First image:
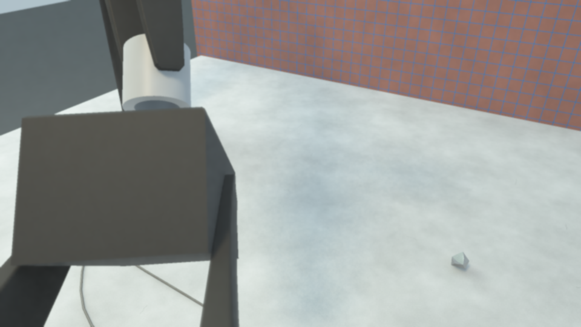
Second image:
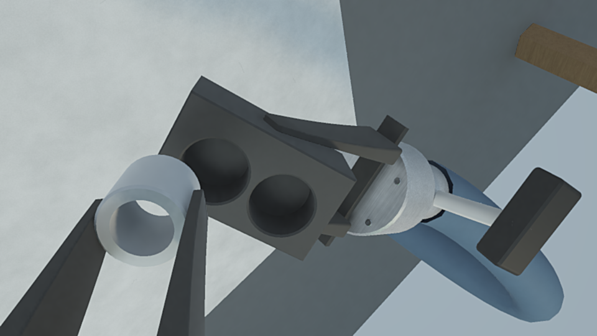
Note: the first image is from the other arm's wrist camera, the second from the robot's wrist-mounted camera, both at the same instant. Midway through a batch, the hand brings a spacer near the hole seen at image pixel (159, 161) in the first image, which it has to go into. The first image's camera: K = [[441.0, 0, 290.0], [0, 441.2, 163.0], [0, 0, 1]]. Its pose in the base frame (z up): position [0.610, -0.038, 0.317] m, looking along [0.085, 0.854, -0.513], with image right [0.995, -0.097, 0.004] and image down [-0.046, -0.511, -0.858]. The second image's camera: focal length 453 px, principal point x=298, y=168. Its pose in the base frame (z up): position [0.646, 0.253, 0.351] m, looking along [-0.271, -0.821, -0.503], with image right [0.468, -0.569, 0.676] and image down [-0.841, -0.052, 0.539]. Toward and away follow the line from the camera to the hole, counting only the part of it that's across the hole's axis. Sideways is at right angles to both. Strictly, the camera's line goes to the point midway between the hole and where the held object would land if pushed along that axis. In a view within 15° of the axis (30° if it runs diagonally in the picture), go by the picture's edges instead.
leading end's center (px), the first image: x=157, y=108
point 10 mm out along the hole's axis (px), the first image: x=160, y=137
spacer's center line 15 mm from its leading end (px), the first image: x=157, y=76
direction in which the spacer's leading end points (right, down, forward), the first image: [0.07, 0.97, -0.23]
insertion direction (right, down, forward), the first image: [0.06, 0.97, -0.23]
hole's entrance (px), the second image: x=213, y=172
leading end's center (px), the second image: x=160, y=191
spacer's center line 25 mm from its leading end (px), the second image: x=144, y=223
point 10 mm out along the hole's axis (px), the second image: x=211, y=180
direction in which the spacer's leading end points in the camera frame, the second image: [-0.08, -0.35, 0.93]
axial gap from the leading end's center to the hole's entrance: 28.2 mm
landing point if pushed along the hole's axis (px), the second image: x=173, y=165
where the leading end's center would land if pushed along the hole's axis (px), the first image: x=157, y=171

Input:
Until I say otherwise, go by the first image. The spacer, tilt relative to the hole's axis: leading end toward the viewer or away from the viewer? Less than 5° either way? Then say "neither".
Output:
neither

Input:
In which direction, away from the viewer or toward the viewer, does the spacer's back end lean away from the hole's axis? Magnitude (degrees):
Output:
0°

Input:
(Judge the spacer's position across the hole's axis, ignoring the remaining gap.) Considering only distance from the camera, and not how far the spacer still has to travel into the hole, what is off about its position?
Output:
It is too far from the camera

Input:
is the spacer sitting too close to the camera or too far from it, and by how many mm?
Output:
too far from the camera, 17.0 mm
